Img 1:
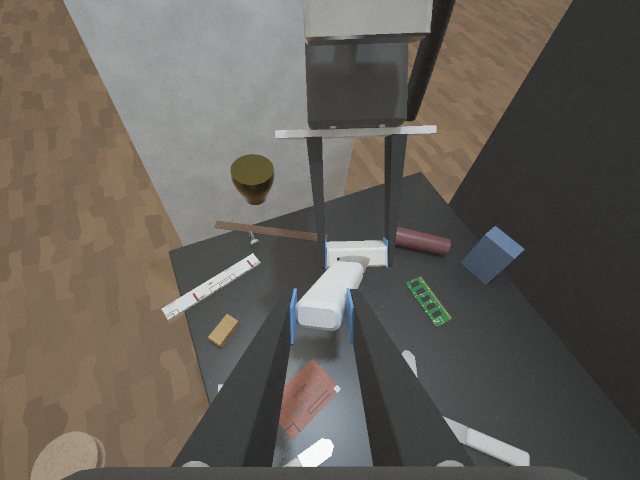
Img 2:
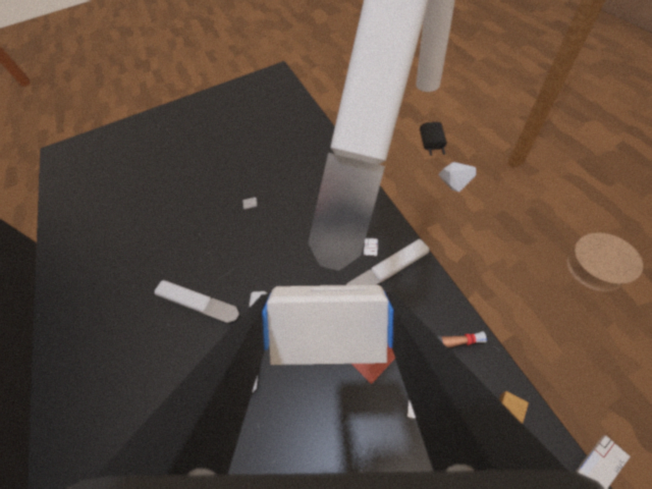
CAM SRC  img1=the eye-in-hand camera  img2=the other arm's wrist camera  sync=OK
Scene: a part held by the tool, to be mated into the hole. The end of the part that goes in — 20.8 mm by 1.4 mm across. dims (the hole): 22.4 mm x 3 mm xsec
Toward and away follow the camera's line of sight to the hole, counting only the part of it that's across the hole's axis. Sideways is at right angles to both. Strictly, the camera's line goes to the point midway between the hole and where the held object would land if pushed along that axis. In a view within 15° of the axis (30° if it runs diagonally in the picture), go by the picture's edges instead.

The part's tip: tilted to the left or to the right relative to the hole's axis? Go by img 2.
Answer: Left
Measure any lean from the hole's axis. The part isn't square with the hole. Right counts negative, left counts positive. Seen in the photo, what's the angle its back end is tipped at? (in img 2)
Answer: -14°
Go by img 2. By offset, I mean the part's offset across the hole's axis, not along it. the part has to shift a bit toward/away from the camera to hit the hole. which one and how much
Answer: away, 5.2 mm
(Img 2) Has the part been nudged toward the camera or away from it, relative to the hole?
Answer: Toward it
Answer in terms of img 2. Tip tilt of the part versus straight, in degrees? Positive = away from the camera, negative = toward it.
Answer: +2°
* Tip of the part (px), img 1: (357, 256)
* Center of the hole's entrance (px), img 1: (351, 259)
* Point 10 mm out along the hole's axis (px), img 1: (352, 262)
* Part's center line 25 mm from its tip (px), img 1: (352, 264)
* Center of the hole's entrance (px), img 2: (338, 289)
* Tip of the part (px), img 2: (329, 268)
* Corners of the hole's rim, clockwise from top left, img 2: (311, 288), (365, 288), (366, 290), (311, 291)
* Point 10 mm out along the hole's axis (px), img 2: (338, 266)
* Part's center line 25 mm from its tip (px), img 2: (345, 206)
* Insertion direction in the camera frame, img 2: [0.02, 0.98, 0.22]
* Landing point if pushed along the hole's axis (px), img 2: (330, 294)
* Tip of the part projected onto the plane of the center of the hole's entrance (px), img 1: (355, 252)
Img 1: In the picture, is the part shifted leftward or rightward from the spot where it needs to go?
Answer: It's shifted rightward.
